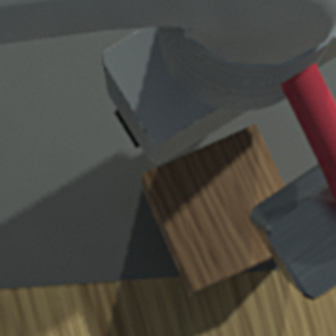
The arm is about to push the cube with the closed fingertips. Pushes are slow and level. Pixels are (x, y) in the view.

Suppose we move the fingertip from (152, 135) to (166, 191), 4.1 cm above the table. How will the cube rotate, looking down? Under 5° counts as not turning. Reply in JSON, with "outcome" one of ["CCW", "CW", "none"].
{"outcome": "CCW"}
